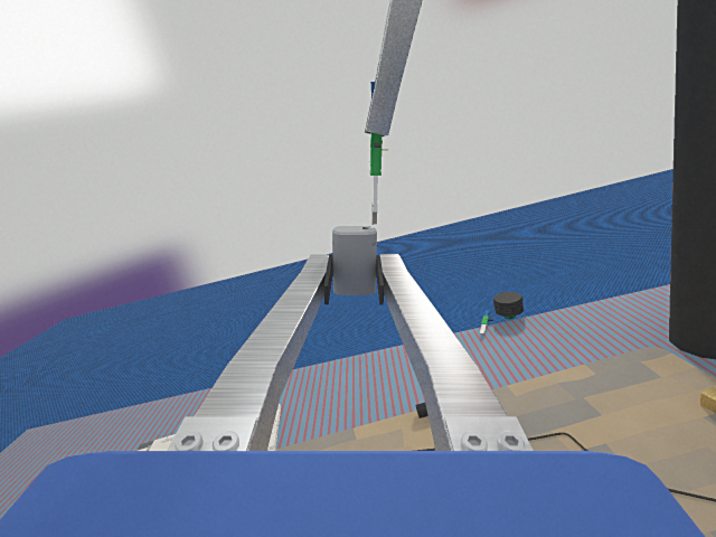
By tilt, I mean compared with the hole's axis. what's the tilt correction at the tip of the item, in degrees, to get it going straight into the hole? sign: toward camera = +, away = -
+9.6°

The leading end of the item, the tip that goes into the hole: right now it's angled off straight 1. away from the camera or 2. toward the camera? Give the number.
1

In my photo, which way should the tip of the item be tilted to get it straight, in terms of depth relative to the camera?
Toward the camera

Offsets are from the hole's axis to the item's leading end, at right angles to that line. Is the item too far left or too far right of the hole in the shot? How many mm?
Right, 4.5 mm
